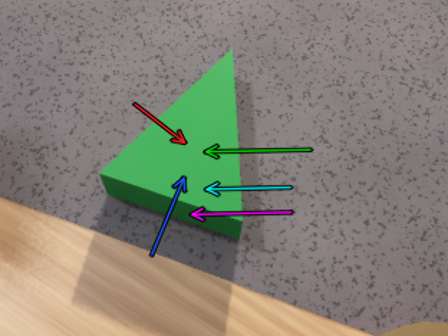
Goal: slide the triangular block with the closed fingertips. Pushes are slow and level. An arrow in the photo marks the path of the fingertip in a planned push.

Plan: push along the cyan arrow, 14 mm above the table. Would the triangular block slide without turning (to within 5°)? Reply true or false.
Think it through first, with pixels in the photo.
The push goes from [290, 187] to [206, 189].
In the photo, it goes mostly left.
The center of mass is at [193, 153].
The push's line passes below the center of mass.
Pushing left, below the center of mass, turns it clockwise.
Answer: false
